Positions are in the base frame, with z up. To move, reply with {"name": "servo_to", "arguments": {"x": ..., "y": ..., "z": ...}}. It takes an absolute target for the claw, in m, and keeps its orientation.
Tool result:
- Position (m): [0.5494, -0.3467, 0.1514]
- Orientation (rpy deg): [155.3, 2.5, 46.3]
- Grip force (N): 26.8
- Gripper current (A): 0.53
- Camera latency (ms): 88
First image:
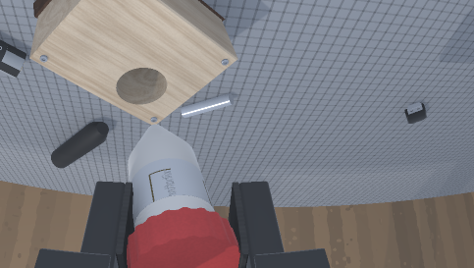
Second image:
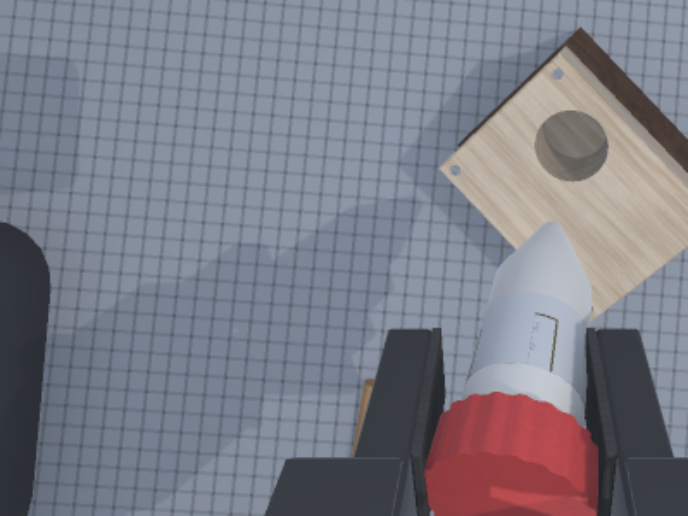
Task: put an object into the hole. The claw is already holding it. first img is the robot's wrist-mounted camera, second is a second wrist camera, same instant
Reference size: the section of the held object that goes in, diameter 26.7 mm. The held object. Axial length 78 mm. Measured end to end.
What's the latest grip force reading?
26.8 N
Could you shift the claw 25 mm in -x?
{"name": "servo_to", "arguments": {"x": 0.5244, "y": -0.3467, "z": 0.1514}}
